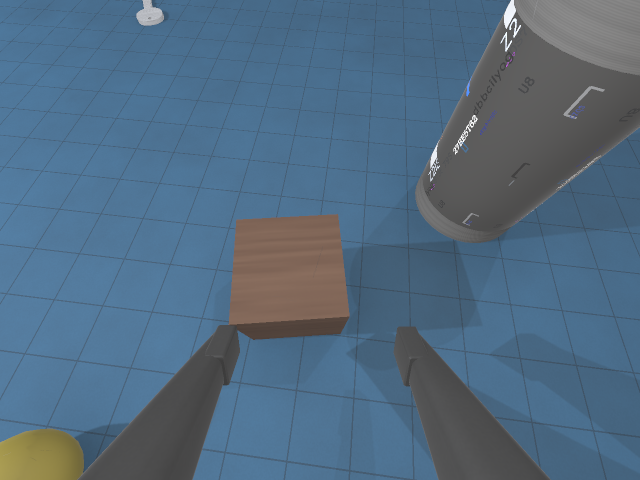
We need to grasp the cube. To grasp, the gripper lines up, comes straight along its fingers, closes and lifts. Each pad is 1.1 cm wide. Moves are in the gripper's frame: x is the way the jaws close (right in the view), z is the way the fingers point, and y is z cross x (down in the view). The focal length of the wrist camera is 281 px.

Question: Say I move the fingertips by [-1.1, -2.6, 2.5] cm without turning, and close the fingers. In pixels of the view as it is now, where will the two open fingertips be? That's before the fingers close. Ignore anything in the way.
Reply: [221, 249] and [361, 250]

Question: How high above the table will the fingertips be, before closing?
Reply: 4.3 cm

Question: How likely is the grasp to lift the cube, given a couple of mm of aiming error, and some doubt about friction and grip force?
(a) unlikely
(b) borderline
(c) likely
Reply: c

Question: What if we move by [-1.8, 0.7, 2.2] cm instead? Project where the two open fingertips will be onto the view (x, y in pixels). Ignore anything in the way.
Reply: [214, 315] and [344, 316]

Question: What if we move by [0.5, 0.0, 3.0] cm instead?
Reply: [265, 293] and [389, 294]

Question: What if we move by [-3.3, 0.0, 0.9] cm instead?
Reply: [164, 321] and [309, 322]
